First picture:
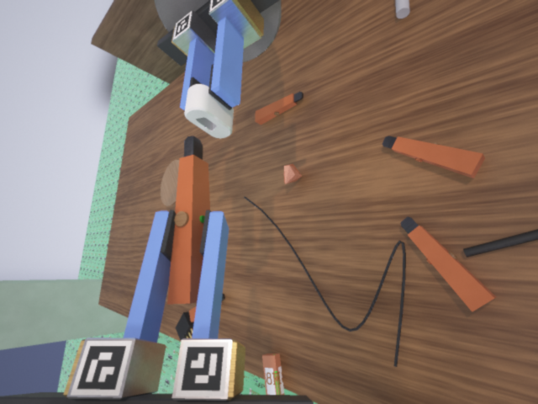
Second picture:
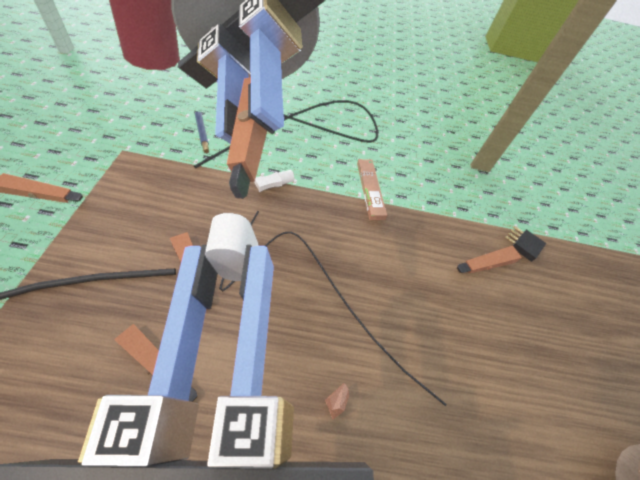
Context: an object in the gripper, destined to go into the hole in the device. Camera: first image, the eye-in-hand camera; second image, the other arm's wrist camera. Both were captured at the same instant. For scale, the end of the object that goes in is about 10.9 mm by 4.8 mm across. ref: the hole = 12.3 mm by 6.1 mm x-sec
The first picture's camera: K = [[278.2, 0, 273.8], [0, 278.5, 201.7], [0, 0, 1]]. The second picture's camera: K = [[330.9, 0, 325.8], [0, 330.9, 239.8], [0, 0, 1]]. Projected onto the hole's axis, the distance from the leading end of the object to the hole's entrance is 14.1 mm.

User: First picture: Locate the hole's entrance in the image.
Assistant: (207, 123)
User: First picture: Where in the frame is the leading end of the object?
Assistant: (194, 139)
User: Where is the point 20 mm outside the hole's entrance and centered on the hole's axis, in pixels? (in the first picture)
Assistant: (203, 155)
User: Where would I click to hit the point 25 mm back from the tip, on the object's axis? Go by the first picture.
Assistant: (193, 184)
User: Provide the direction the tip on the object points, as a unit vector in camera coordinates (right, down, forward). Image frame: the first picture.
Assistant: [-0.06, -0.96, 0.27]
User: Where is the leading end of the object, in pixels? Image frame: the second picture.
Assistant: (236, 193)
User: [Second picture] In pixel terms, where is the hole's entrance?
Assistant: (236, 230)
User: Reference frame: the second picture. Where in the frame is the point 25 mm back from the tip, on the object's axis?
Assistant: (245, 154)
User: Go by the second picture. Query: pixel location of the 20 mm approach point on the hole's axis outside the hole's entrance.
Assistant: (242, 192)
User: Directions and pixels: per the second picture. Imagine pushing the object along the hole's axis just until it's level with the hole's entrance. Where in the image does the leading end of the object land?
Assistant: (231, 220)
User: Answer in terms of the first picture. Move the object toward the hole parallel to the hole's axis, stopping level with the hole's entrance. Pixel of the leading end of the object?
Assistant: (197, 116)
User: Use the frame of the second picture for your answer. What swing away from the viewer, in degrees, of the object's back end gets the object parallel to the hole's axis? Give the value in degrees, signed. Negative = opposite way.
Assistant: -6.1
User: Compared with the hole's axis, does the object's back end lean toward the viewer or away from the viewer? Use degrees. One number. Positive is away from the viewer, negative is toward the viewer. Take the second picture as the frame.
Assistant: 6.1
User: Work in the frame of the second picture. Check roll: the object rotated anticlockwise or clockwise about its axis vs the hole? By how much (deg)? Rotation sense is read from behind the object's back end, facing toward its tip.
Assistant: 10.5 deg clockwise
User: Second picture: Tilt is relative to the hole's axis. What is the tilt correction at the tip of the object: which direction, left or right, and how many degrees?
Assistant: Right, 1.8°
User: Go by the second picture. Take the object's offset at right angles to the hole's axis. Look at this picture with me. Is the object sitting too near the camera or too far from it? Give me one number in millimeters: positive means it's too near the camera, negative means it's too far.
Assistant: +7 mm
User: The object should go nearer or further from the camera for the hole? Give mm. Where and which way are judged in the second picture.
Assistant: Further, 7 mm.
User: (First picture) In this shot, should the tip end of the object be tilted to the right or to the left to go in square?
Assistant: It should be tilted to the right.
